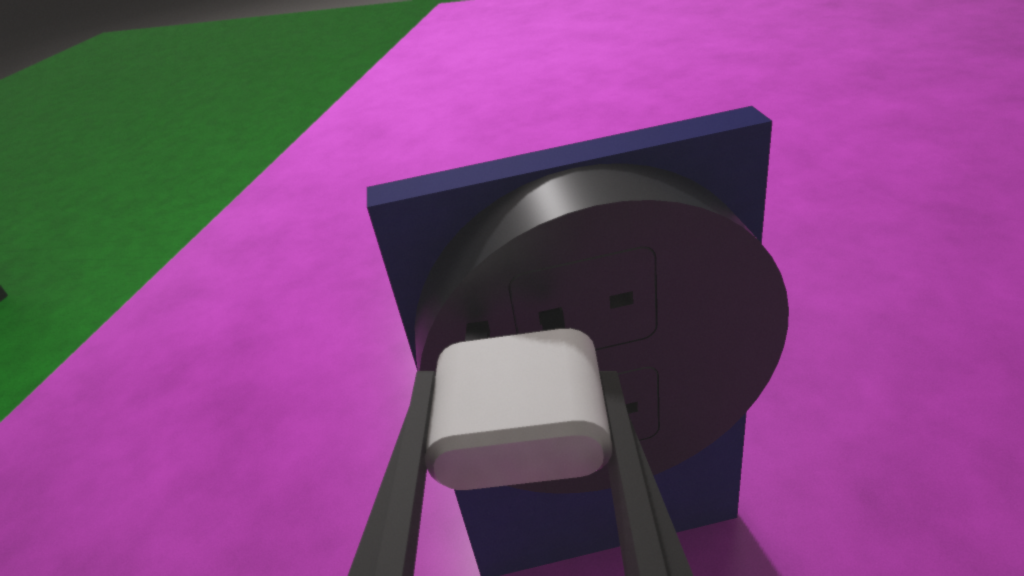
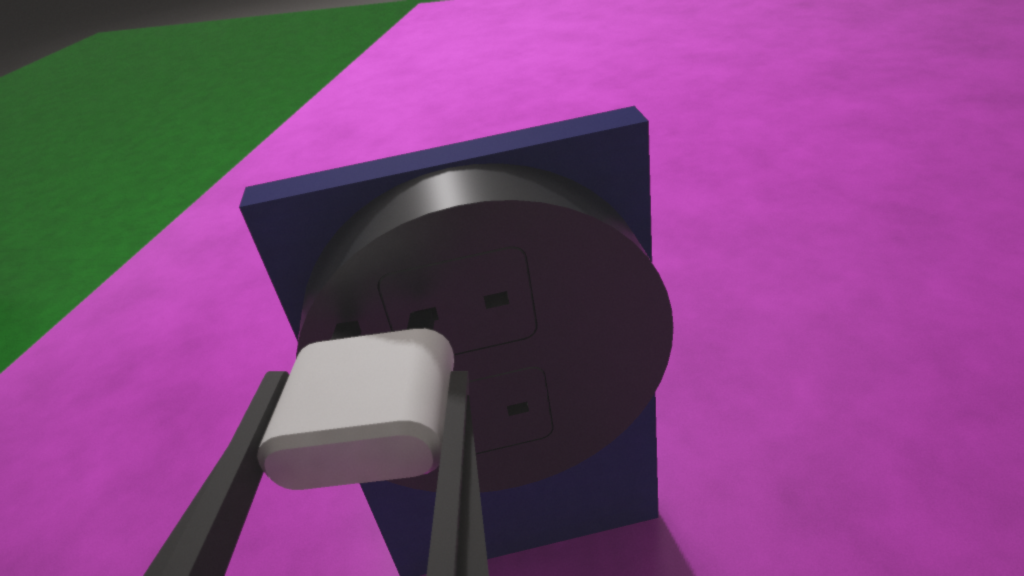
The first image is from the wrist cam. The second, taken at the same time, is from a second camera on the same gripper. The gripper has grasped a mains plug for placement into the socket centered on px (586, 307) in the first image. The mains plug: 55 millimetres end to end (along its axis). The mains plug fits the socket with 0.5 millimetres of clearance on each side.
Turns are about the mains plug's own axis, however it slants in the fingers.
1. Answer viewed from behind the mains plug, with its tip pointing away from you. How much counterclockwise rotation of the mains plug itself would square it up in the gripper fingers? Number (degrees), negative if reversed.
-10

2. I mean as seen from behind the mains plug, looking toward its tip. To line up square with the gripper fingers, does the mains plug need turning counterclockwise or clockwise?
clockwise

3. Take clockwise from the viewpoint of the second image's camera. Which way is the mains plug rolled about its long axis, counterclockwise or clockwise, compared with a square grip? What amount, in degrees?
counterclockwise, 10°

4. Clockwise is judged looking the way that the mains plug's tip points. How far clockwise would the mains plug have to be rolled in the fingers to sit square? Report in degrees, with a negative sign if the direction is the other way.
10
